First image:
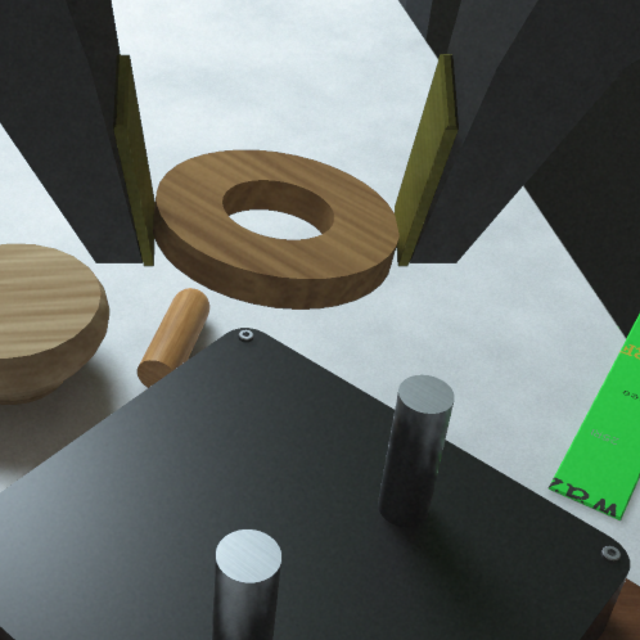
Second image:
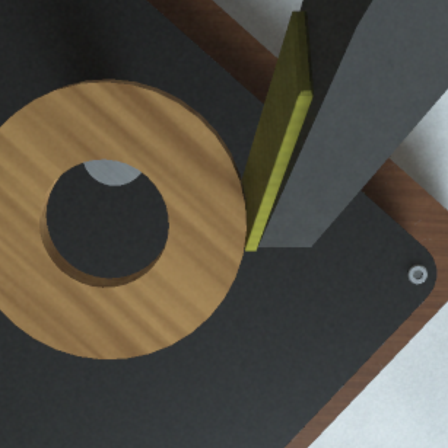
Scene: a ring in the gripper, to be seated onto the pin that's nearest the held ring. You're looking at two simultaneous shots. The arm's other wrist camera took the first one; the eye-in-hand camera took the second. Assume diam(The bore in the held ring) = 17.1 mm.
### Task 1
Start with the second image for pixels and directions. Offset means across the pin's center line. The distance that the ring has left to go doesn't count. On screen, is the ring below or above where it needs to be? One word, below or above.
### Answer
below

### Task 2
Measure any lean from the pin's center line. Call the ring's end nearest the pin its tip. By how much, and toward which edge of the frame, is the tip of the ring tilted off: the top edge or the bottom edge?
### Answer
4° toward the top edge

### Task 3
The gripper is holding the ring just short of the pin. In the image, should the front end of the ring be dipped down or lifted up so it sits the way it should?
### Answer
down

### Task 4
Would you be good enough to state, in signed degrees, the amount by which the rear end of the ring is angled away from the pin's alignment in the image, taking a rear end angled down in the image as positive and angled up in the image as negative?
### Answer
+4°

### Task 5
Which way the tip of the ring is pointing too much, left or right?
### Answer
It points too much to the right.

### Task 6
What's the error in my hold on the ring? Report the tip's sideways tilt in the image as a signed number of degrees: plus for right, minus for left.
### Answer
6°

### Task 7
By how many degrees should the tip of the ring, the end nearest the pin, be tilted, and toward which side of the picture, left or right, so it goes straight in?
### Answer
6° to the left
